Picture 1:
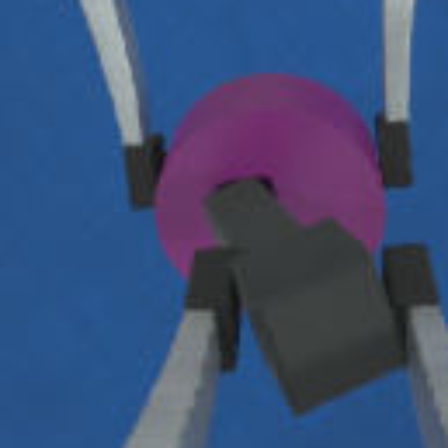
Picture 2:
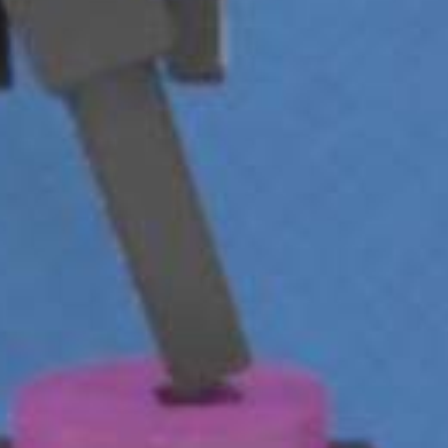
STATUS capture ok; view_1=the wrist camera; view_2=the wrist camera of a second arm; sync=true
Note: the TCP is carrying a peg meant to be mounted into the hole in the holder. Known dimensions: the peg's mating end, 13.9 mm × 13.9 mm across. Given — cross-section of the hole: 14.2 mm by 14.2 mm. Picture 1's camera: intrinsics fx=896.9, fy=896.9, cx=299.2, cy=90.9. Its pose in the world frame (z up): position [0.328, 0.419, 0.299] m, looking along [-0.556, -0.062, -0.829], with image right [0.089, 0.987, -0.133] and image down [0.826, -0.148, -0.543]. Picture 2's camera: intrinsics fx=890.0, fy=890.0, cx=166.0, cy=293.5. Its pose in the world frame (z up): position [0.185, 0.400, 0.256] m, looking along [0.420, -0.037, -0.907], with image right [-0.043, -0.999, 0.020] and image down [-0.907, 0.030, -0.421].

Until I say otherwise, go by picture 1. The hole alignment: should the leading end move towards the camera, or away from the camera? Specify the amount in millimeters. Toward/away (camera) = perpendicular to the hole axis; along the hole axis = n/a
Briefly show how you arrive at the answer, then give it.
Picture 1: leading end at x=238, y=213, hole at x=247, y=205
Picture 2: leading end at x=207, y=365, hole at x=197, y=394
Let g be the gap along the axis, d the offset away from picture 1's camera, and s the offset to the right in picture 1
s ≈ -1.9 mm
In picture 1 it looks 2.0 mm out along the axis: 0.5 g + 0.87 d + 0.01 s = 2.0
In picture 2 it looks 4.7 mm out along the axis: 0.96 g + 0.26 d + 0.06 s = 4.7
Solving: g = 5.2 mm, d = -0.7 mm
Answer: away, 0.7 mm
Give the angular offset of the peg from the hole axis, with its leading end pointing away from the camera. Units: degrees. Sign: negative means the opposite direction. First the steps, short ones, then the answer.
Leading end at x=238, y=213
50 mm back along its center line: x=295, y=285
If it were straight, that would be at x=220, y=358
The difference has a component of 67.1 px towards the camera
At about 4.72 px/mm, that's 67.1 / 4.72 = 14.2 mm
Its back end leans asin(14.2 / 50) = 16° that way, so its leading end points away from the camera
Answer: 16
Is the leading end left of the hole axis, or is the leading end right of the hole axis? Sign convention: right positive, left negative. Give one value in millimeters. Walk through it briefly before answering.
Leading end at x=238, y=213, hole at x=247, y=205
Gap along the axis ≈ 5.2 mm
Pushed straight in, it lands at x=239, y=201
Its miss has a component of 8.0 px left
Scale that way ≈ 4.3 px/mm
Offset = 8.0 / 4.3 = 1.9 mm
Answer: -1.9
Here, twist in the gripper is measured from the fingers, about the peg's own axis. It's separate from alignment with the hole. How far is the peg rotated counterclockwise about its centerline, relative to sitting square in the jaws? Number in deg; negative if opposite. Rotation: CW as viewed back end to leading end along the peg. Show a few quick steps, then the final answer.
Across its leading end, its midline runs from x=210, y=225 to x=266, y=201
Square in the fingers, that would run from x=208, y=215 to x=268, y=210
So it's rolled about 18° counterclockwise
Answer: 18
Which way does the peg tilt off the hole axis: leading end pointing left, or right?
left
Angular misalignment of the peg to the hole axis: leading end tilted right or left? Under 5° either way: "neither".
left
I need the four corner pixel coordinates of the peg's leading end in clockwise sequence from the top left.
x=199, y=197, x=256, y=173, x=276, y=228, x=220, y=252
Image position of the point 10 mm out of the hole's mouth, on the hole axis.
x=245, y=227
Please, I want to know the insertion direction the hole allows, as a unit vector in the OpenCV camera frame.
[0.00, -0.38, 0.92]
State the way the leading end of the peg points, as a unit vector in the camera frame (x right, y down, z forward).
[-0.26, -0.12, 0.96]
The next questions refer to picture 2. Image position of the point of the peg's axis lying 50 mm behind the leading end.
x=104, y=74
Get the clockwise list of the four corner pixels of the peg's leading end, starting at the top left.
x=159, y=365, x=233, y=335, x=258, y=365, x=177, y=398
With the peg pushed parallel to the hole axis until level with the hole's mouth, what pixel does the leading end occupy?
x=207, y=395
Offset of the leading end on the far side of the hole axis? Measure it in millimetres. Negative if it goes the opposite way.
-1.0
